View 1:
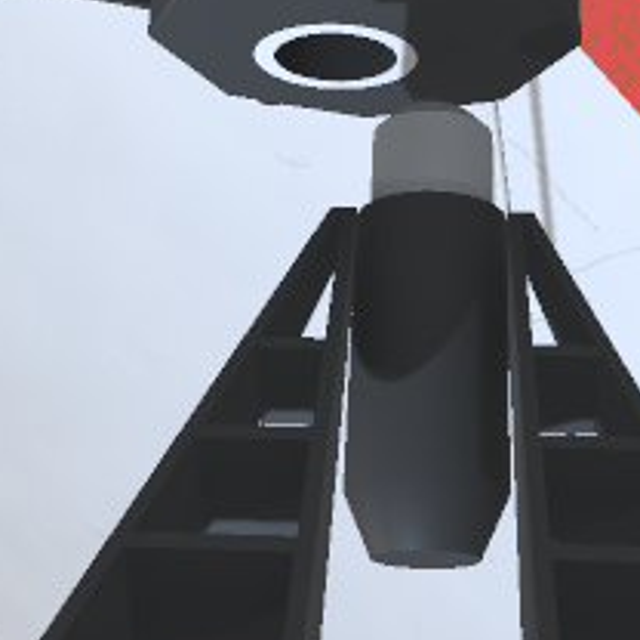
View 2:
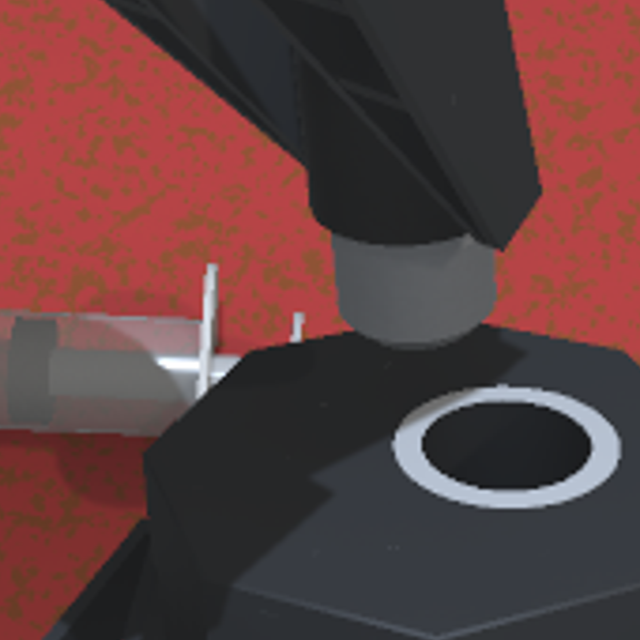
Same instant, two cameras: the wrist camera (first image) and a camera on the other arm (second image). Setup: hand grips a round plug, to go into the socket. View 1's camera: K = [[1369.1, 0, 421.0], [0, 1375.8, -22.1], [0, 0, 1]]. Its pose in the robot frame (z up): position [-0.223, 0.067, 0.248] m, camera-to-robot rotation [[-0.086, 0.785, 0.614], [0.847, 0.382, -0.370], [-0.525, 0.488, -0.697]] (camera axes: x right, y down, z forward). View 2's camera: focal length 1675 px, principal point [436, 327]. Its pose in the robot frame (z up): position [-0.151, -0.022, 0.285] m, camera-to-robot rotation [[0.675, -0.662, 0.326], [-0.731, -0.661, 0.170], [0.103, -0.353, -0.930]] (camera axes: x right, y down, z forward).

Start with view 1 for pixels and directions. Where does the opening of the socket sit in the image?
[335, 57]
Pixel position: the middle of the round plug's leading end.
[433, 120]
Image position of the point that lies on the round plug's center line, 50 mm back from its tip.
[426, 520]
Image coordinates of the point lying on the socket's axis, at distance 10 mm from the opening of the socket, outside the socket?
[333, 128]
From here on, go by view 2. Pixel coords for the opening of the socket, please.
[506, 444]
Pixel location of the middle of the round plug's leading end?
[418, 319]
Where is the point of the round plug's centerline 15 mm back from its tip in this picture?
[409, 186]
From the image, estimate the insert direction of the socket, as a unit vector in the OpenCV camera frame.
[0.00, 0.88, 0.47]
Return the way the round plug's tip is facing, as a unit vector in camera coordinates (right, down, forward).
[0.05, 0.84, 0.54]
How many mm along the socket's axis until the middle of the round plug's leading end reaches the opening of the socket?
8.4 mm
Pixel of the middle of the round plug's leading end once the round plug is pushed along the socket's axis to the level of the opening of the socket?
[418, 391]
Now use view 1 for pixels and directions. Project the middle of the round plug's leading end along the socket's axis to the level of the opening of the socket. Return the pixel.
[433, 62]
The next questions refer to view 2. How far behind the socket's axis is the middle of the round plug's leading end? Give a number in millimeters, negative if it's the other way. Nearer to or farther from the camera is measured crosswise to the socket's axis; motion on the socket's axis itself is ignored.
+9.9
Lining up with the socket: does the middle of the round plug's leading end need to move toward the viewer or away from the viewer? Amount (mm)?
Toward, 9.9 mm
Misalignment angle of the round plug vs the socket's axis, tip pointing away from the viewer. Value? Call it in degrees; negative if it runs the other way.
+4
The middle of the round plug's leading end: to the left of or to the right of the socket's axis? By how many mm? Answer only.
Left, 8.8 mm
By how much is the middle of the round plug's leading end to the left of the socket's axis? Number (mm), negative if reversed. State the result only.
+8.8
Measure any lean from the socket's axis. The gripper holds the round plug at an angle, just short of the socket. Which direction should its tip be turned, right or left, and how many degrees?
Left, 3 degrees
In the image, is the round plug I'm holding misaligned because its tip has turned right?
Yes
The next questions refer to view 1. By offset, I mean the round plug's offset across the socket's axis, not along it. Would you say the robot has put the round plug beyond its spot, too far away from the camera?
Yes
